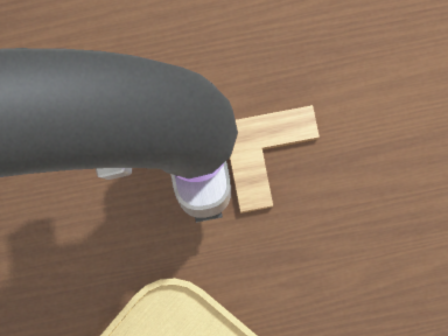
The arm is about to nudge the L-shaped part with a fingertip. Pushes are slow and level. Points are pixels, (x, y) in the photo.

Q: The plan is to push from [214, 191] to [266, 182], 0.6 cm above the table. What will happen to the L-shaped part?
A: It slides, and turns counterclockwise by about 25° (seen from above).
